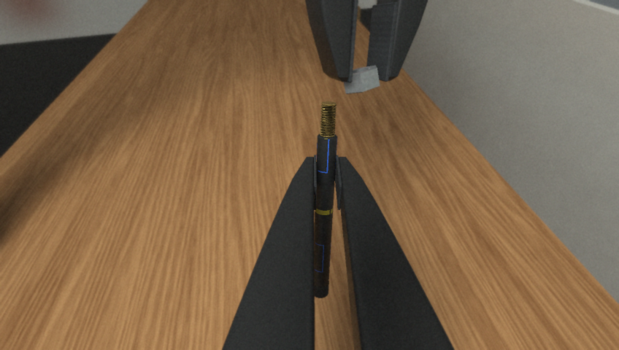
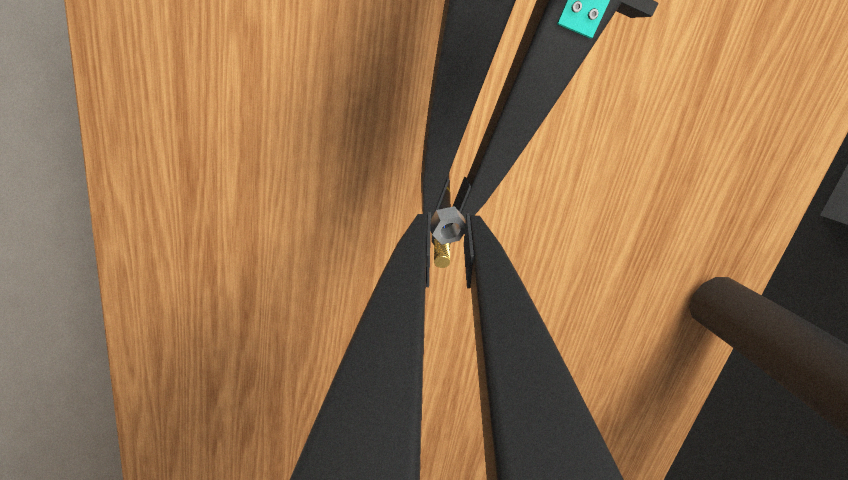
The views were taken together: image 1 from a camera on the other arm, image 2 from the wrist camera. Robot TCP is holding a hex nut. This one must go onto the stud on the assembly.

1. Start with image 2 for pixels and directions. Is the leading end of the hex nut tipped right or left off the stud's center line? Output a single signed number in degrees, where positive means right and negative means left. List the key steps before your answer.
Leading end at (445, 220)
10 mm back along its center line: (452, 236)
If it were straight, that would be at (446, 235)
The difference has a component of 6.5 px right
At about 2.6 px/mm, that's 6.5 / 2.6 = 2.5 mm
Its tail end leans asin(2.5 / 10) = 14° that way, so its leading end points left
Answer: -14

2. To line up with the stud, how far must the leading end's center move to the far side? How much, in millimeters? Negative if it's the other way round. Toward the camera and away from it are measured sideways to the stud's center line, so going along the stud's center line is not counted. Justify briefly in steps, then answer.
Image 2: leading end at (445, 220), stud at (442, 262)
Image 1: leading end at (362, 88), stud at (328, 102)
Let g be the gap along the axis, d the offset away from image 2's camera, and s the offset to the right in image 2
s ≈ 1.9 mm
In image 2 it looks -17.0 mm out along the axis: 0.67 g + 0.75 d - 0.01 s = -17.0
In image 1 it looks 5.8 mm out along the axis: 0.98 g + 0.17 d - 0.08 s = 5.8
Solving: g = 11.8 mm, d = -33.2 mm
Answer: 33.2

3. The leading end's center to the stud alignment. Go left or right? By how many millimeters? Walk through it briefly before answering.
Leading end at (445, 220), stud at (442, 262)
Gap along the axis ≈ 11.8 mm
Pushed straight on, it lands at (445, 203)
Its miss has a component of 4.3 px right
Scale that way ≈ 2.23 px/mm
Offset = 4.3 / 2.23 = 1.9 mm
Answer: Left, 1.9 mm
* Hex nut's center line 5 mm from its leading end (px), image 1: (360, 75)
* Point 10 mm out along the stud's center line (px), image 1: (329, 81)
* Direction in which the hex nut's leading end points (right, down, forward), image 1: [0.24, 0.88, 0.42]
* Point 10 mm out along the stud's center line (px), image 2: (442, 277)
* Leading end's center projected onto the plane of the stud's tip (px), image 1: (359, 118)

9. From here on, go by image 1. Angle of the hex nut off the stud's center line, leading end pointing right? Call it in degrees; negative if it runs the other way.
15

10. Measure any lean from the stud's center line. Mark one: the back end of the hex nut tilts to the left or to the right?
left
